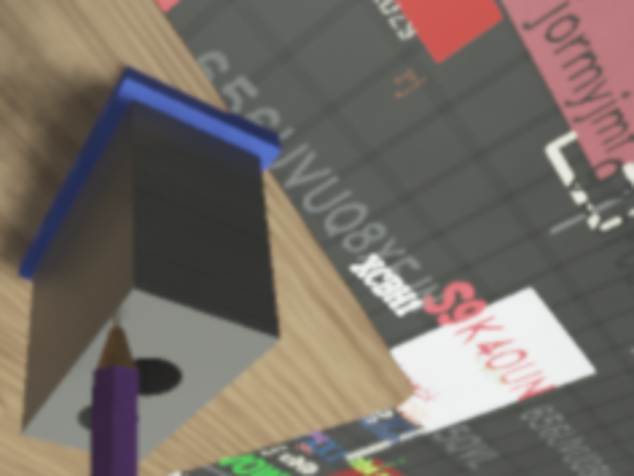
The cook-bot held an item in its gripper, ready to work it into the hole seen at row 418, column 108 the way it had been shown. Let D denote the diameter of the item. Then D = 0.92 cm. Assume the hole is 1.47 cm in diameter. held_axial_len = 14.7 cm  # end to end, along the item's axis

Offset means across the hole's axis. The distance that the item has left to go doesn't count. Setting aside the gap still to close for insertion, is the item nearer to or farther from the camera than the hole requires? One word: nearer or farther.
nearer
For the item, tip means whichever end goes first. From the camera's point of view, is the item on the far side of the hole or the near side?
The near side
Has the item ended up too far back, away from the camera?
No
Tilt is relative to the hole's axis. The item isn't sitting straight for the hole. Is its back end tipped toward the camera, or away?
Away
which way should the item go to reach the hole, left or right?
left
